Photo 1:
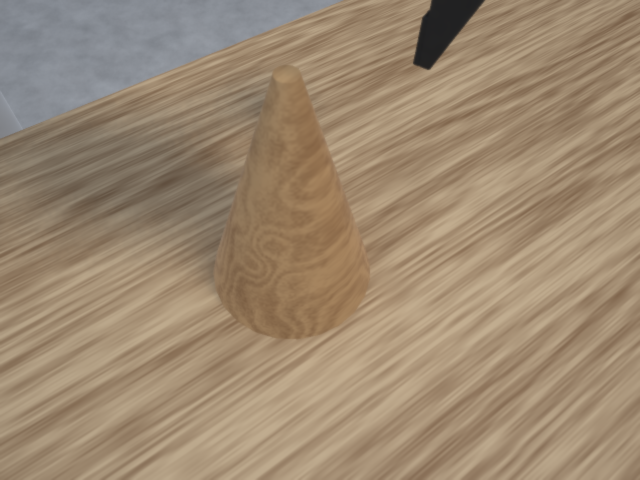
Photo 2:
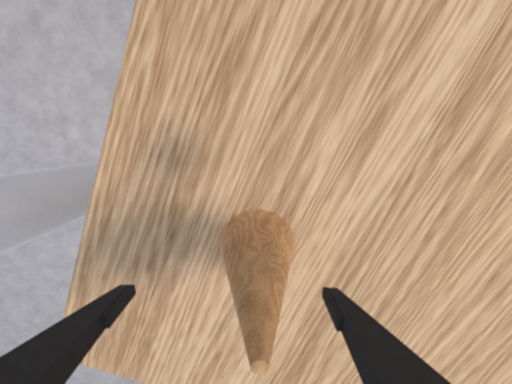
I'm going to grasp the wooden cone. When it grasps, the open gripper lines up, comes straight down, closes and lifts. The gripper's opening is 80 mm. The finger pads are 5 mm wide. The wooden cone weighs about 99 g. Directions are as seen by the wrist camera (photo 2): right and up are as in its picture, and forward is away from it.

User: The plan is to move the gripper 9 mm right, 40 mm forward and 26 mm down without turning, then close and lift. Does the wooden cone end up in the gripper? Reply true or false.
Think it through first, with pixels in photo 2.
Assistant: Open fingertips: (187, 299) and (315, 300)
Their height above the table: 70 mm
Way in: clear.
The fingers overlap it by 39 mm from their tips.
Width at the pads: 30 mm
Once gripped, the pads press on it about 15° from head-on.
Weight: about 99 g
Center of mass: (257, 263), 0 mm horizontally from the middle of where it's gripped
The pads can hold that.
Answer: true
